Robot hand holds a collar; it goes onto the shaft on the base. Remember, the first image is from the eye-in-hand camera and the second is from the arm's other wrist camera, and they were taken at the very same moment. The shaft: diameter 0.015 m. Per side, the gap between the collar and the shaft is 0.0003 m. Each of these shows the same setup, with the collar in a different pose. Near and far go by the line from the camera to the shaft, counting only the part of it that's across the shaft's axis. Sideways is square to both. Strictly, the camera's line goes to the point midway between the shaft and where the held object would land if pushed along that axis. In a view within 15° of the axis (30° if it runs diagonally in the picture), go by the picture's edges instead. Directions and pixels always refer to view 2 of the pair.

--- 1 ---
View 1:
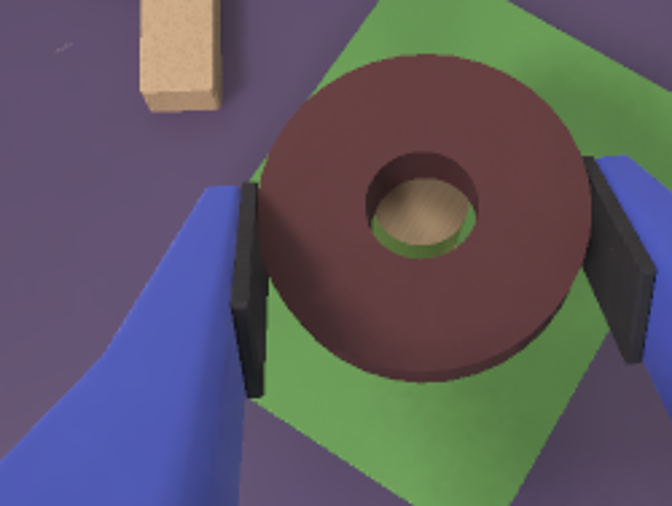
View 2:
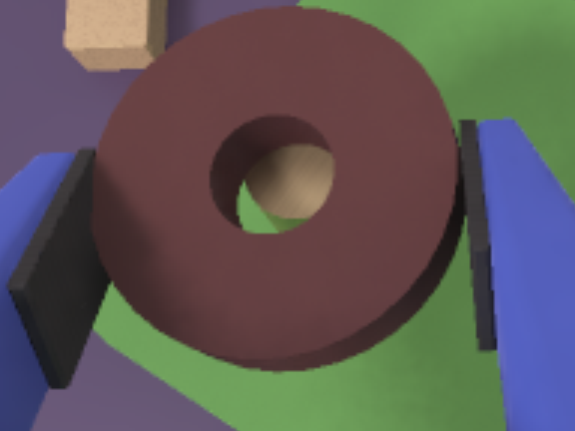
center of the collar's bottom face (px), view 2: (295, 199)
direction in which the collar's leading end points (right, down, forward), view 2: [0.07, 0.29, 0.95]

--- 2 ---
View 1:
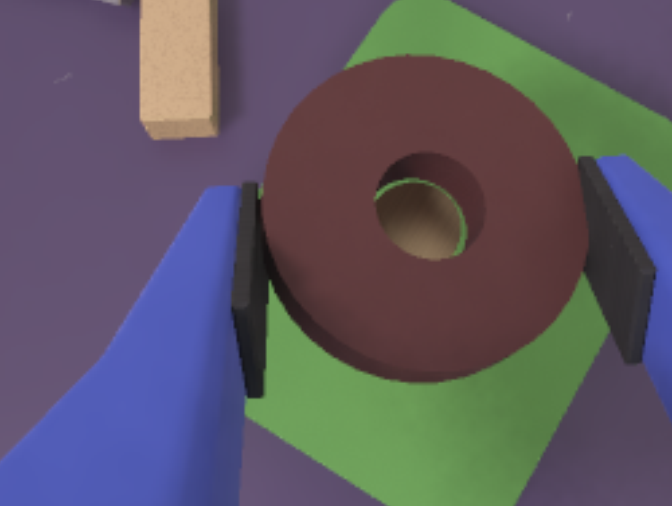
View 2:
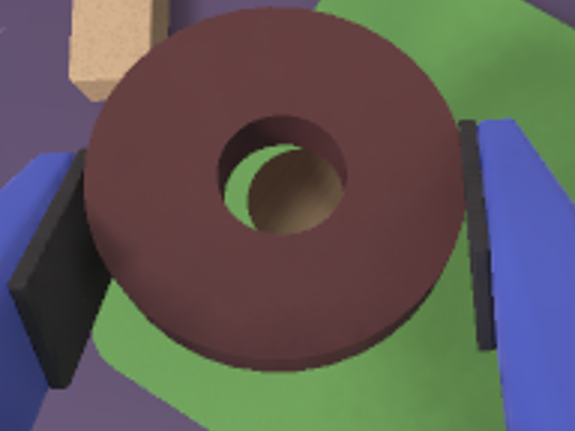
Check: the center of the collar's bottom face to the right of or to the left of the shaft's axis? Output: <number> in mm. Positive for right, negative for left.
-1.9
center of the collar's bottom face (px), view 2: (285, 200)
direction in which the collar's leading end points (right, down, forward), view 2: [-0.19, 0.29, 0.94]

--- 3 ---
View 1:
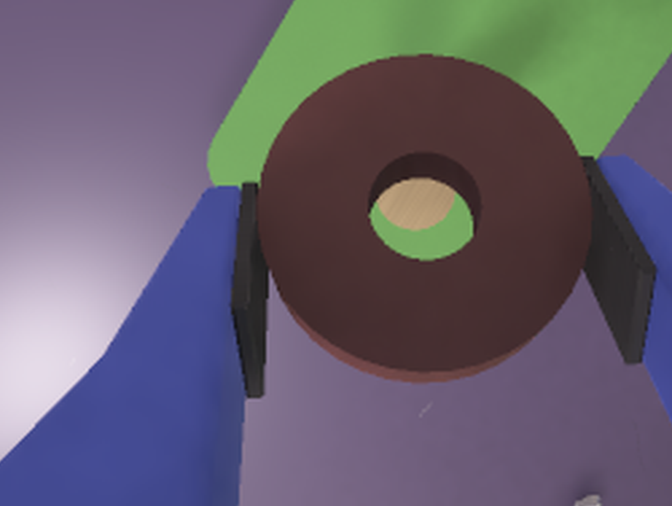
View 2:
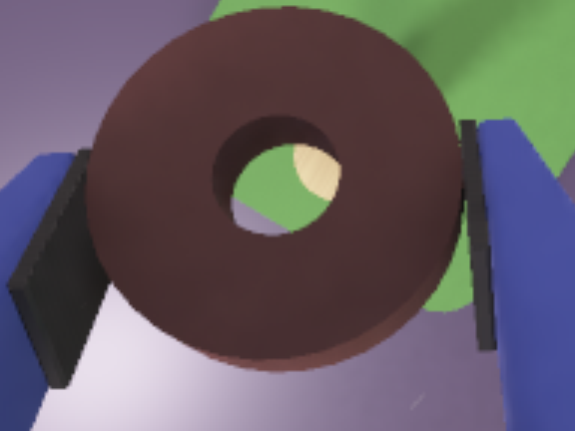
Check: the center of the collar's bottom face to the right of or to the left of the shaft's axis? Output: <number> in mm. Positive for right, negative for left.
0.0
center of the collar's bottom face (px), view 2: (291, 199)
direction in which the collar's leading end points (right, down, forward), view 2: [-0.03, 0.29, 0.96]

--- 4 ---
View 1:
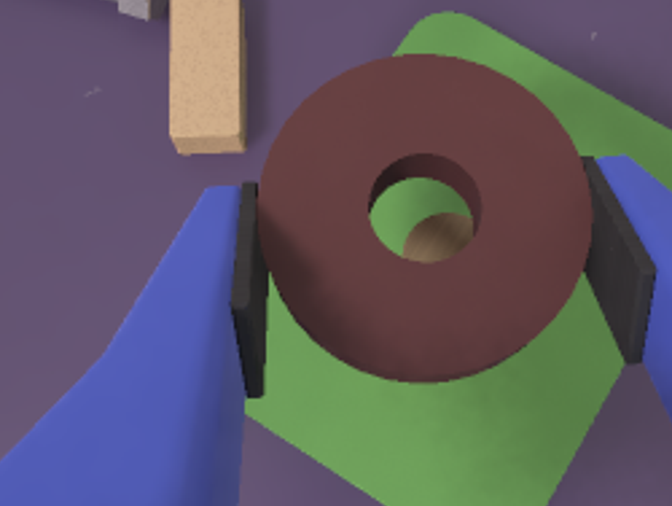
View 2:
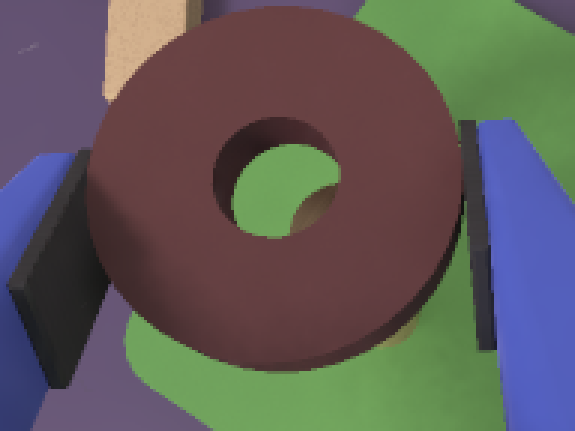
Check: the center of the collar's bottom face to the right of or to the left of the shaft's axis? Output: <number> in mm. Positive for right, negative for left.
-3.9
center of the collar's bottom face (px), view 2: (291, 199)
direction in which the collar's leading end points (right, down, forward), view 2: [-0.03, 0.26, 0.97]

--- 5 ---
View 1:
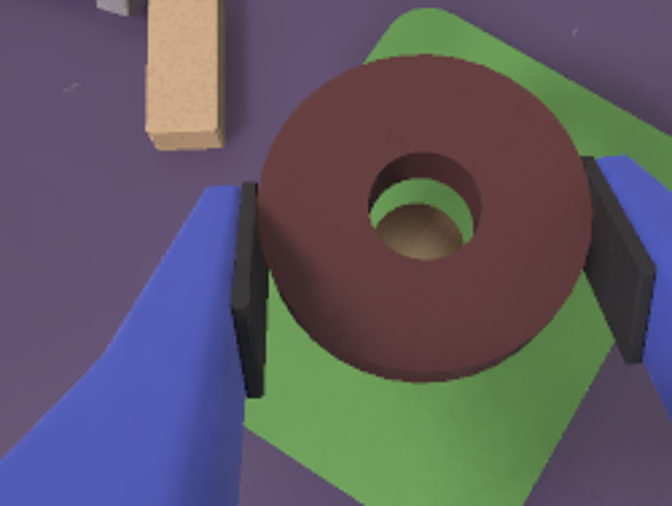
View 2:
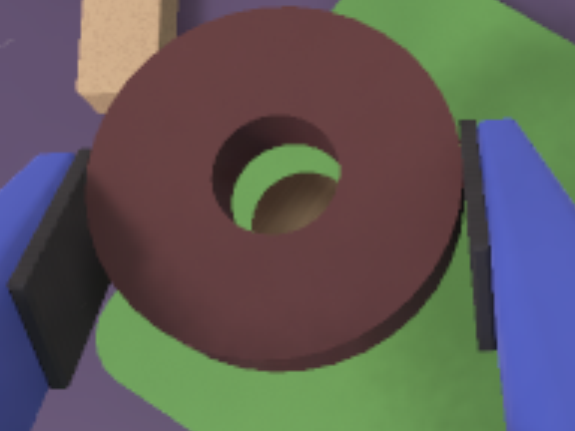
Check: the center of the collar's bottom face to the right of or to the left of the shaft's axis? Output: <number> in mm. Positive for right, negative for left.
0.0
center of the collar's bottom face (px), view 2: (291, 199)
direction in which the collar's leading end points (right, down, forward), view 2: [-0.03, 0.29, 0.96]

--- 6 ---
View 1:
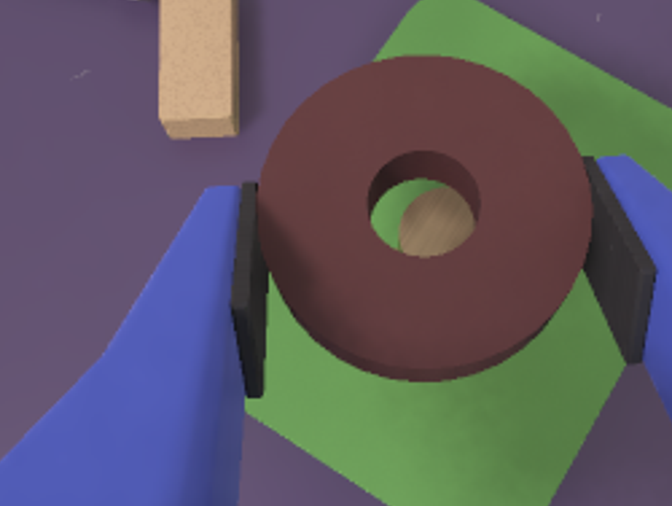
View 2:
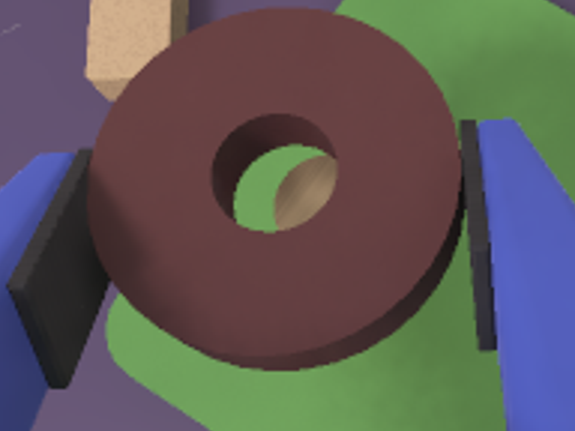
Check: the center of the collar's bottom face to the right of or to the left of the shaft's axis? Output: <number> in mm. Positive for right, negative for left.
-3.8
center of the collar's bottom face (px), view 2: (292, 199)
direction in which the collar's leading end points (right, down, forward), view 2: [0.01, 0.32, 0.95]
